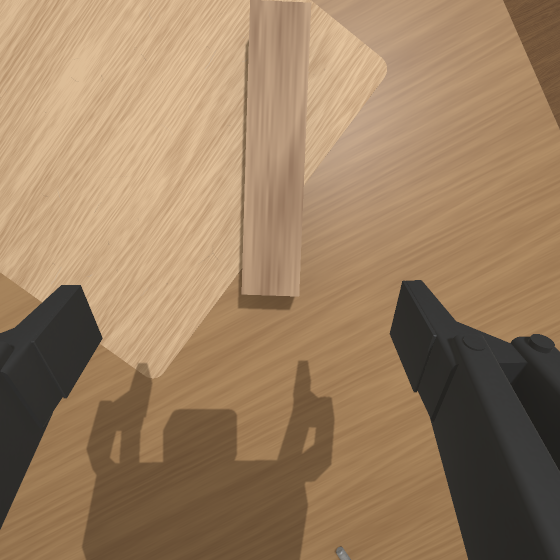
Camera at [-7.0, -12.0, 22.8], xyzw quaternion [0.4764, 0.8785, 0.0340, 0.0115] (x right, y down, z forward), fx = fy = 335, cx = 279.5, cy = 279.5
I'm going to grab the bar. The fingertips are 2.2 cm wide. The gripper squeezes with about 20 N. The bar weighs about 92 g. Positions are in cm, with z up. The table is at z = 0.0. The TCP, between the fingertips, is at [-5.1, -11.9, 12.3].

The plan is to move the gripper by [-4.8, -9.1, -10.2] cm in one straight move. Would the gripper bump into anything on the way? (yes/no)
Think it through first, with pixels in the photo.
Path of the gripper's tip: [244, 310] to [176, 134]
Height above the table: 12.3 cm to 2.1 cm
After 13.2 cm, a finger hits the bar at [273, 161].
Answer: yes
